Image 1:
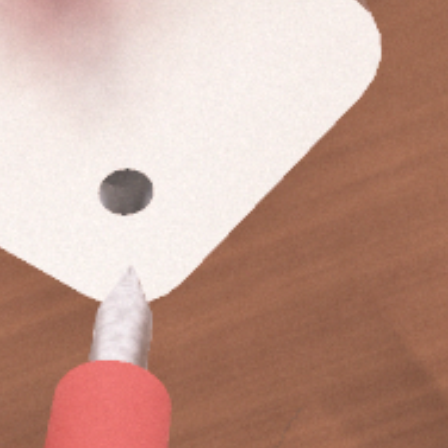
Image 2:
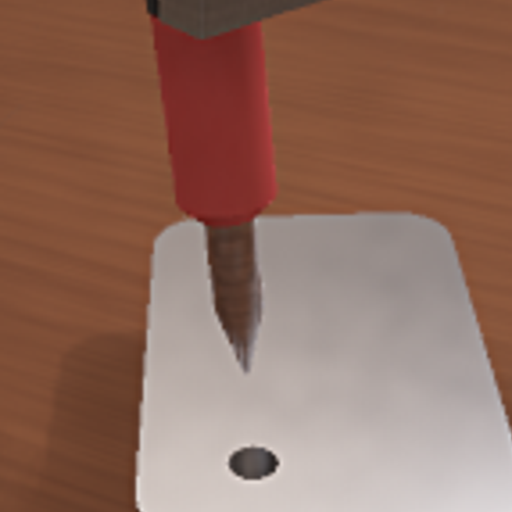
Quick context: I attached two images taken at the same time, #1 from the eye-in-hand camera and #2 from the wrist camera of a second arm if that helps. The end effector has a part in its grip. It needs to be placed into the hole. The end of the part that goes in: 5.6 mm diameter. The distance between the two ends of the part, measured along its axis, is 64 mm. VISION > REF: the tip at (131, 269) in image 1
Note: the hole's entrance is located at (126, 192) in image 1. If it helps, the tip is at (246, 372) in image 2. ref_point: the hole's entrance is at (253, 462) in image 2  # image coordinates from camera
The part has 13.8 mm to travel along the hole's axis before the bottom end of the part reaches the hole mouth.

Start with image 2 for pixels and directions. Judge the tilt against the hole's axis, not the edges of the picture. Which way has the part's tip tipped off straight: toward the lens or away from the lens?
Toward the lens, by 7°.

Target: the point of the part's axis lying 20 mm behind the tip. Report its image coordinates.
(228, 210)

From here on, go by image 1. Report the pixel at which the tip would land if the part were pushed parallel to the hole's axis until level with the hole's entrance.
(122, 195)

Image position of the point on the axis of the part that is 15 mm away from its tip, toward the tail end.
(118, 360)

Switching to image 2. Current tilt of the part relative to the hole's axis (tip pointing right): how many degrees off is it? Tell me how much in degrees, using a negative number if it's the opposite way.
5

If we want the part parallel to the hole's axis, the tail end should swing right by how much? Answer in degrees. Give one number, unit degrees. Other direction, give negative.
5

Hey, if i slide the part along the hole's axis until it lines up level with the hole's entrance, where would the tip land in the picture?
(248, 463)
